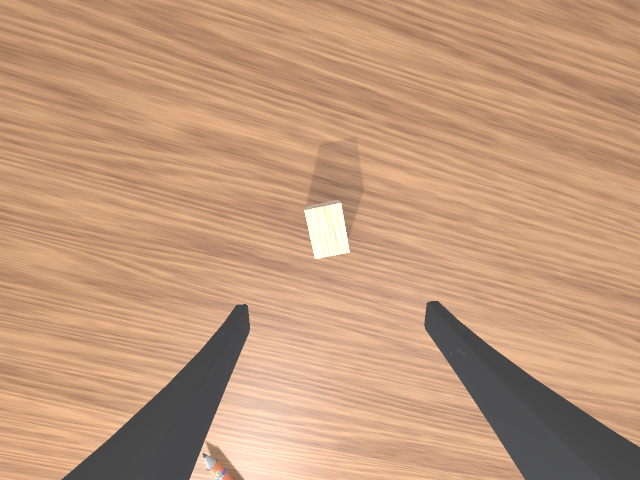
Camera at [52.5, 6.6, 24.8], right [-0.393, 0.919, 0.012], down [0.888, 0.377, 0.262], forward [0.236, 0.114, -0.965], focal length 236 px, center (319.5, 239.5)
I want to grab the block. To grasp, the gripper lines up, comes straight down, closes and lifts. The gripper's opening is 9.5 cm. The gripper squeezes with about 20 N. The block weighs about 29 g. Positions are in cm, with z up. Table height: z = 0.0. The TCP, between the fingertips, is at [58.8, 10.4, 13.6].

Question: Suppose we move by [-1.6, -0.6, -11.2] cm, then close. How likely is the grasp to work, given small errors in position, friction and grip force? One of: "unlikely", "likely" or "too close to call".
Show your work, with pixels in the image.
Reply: Open fingertips: [280, 235] and [377, 233]
Their height above the table: 2.3 cm
Way in: clear.
The fingers overlap it by 0.5 cm from their tips.
Width at the pads: 3.7 cm
Once gripped, the pads press on it about 10° from head-on.
Weight: about 29 g
Center of mass: [327, 228], 0.4 cm horizontally from the middle of where it's gripped
The pads can hold that.
Answer: likely

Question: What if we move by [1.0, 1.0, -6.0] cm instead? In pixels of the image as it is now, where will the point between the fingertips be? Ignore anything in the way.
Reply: [337, 287]

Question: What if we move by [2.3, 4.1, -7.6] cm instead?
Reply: [361, 303]

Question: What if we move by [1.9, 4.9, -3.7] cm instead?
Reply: [383, 330]

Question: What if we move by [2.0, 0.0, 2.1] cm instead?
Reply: [323, 375]

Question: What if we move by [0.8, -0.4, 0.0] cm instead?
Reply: [324, 325]

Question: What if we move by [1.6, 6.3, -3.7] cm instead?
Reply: [402, 333]

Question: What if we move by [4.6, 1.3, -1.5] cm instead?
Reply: [325, 366]

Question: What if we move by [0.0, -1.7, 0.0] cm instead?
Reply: [307, 304]
